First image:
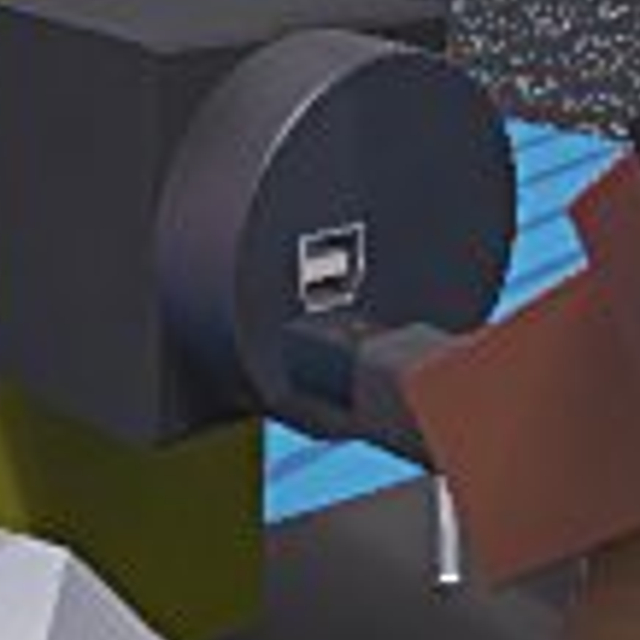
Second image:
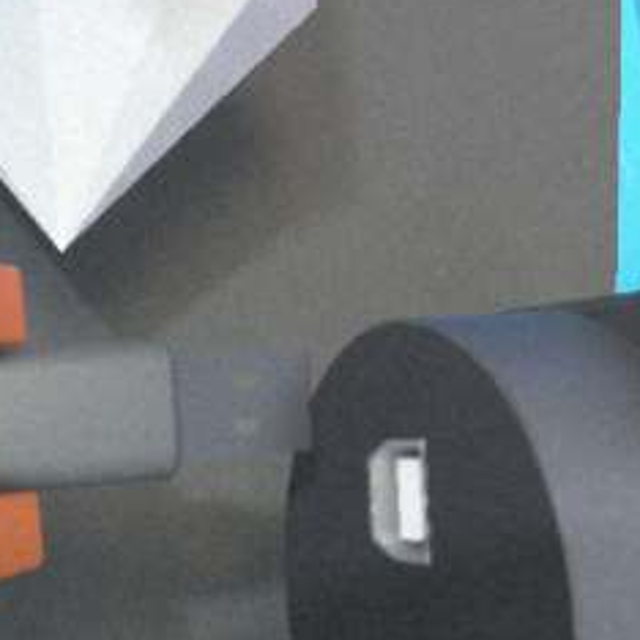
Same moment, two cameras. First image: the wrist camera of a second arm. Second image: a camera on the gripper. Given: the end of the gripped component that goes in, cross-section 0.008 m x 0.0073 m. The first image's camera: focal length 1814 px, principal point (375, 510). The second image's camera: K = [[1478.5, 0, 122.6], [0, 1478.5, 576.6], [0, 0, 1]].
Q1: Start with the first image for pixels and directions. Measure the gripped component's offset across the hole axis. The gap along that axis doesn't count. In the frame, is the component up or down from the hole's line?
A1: It's down from the line in the frame.
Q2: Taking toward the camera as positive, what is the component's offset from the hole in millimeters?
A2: 5.0 mm
